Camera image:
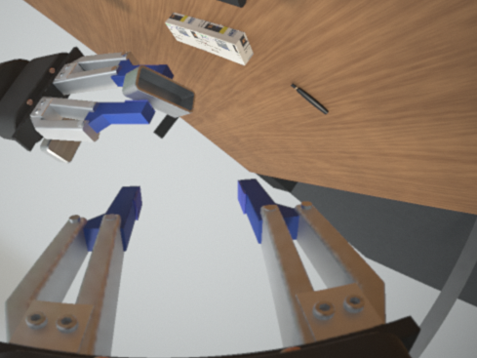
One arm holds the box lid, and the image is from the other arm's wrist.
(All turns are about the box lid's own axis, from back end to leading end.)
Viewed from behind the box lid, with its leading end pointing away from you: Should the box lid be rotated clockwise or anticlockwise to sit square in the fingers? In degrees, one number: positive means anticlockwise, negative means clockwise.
17
